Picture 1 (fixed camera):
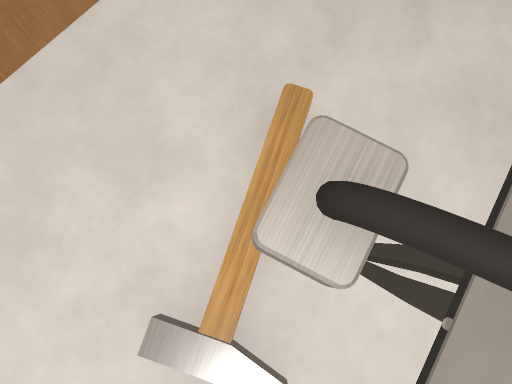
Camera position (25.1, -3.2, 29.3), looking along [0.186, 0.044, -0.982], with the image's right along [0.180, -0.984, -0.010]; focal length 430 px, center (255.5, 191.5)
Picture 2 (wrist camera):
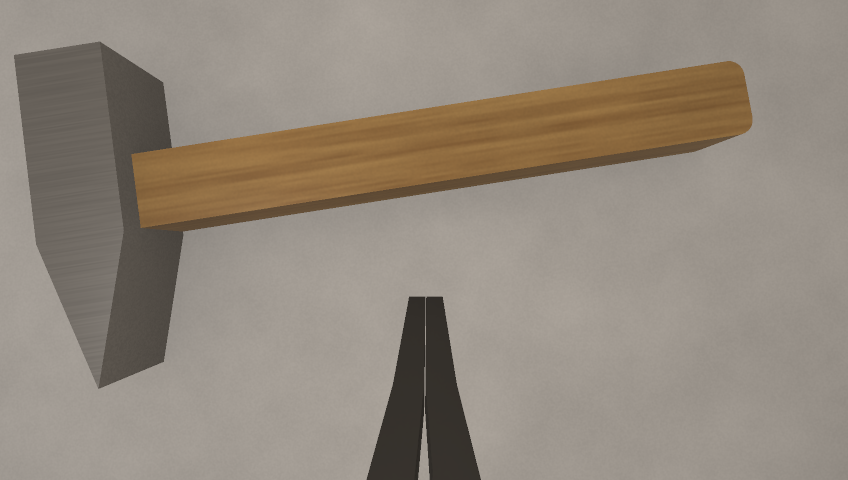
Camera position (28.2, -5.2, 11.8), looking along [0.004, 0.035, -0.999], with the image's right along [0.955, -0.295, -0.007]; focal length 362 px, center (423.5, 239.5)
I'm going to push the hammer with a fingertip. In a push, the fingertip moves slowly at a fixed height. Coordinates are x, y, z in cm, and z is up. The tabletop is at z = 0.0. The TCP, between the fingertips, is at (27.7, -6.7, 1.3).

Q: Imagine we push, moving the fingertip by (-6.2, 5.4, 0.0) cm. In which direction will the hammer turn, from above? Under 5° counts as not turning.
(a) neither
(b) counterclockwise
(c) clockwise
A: b
